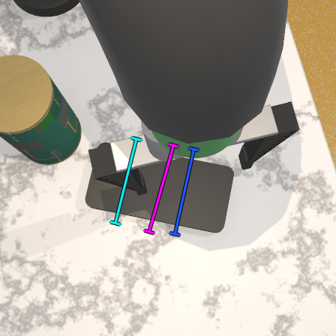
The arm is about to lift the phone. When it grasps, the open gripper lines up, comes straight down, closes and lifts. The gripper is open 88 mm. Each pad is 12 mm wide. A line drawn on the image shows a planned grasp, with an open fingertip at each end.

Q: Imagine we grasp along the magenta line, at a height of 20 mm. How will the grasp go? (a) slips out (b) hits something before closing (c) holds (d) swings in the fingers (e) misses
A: e
